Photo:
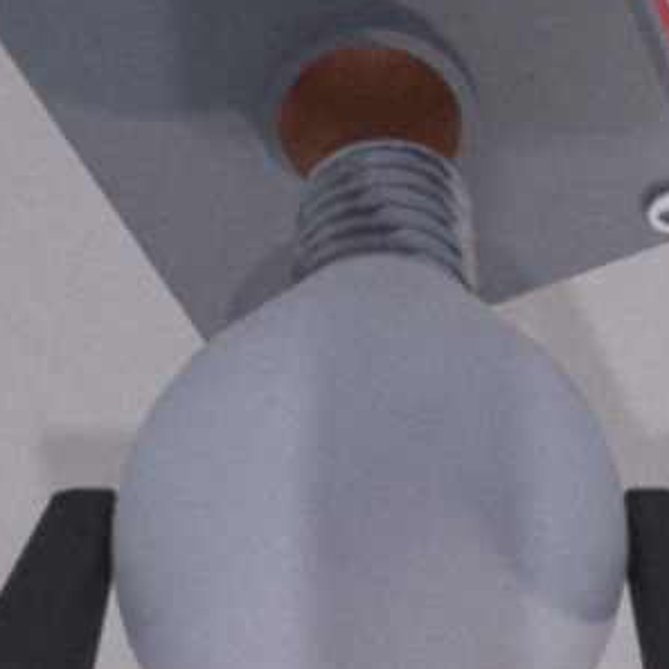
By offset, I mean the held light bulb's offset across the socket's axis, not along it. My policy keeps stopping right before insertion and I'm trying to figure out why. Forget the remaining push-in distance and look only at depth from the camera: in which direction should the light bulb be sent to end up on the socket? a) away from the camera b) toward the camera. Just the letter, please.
b

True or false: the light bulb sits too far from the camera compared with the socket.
True

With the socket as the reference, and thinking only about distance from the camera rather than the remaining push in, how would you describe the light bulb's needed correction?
Closer to the camera

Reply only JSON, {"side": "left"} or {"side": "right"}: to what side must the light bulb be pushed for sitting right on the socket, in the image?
{"side": "left"}

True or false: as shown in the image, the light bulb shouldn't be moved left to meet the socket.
False

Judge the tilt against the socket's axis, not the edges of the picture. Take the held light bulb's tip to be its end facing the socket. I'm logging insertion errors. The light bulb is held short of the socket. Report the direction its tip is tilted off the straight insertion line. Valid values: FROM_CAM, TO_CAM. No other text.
TO_CAM
